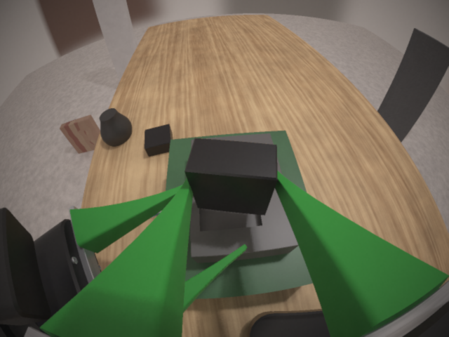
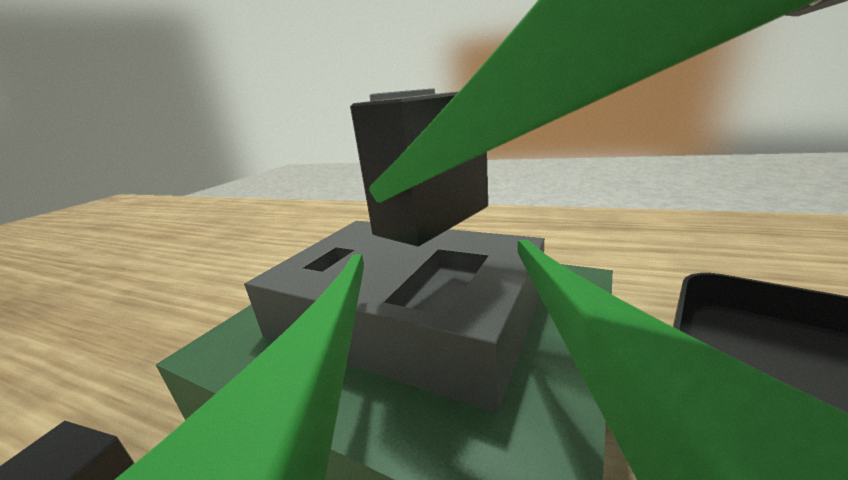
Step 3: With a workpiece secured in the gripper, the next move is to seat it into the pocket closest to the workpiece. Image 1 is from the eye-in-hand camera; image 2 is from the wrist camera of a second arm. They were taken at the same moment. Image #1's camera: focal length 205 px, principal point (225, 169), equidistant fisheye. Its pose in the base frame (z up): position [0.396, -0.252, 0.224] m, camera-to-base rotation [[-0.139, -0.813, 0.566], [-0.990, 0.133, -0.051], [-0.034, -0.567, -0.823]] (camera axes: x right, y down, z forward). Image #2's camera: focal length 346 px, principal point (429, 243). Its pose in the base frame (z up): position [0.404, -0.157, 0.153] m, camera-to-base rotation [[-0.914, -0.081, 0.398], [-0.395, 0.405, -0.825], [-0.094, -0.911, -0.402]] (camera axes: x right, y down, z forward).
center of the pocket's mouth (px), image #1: (229, 213)
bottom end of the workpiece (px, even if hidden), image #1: (233, 197)
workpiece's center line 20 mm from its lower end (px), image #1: (233, 180)
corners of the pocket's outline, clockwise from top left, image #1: (199, 201), (257, 196), (262, 225), (199, 231)
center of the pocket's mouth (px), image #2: (441, 276)
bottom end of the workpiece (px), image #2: (434, 221)
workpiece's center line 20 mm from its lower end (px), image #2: (428, 164)
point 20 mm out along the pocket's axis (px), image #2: (436, 225)
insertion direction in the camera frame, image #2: [0.09, 0.91, 0.40]
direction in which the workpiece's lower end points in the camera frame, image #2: [0.09, 0.91, 0.40]
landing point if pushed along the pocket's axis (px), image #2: (439, 272)
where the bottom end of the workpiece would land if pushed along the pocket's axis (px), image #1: (233, 210)

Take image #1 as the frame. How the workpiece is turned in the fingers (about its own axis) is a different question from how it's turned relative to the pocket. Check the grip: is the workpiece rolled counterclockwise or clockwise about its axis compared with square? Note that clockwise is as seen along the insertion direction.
clockwise

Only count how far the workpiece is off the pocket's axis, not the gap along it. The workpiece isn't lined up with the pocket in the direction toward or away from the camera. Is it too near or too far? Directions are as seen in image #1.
Too far

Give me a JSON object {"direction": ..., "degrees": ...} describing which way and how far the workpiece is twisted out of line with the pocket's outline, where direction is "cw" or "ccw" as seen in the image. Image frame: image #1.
{"direction": "cw", "degrees": 13}

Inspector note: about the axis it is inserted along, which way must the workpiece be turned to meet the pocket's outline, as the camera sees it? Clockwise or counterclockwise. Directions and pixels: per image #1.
counterclockwise

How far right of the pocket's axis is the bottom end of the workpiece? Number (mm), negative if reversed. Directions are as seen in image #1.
2.3

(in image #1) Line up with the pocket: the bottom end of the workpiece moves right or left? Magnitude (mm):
2.3 mm left

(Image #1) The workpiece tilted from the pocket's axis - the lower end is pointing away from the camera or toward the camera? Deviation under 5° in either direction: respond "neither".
neither

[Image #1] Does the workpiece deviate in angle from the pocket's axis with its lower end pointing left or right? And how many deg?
0°
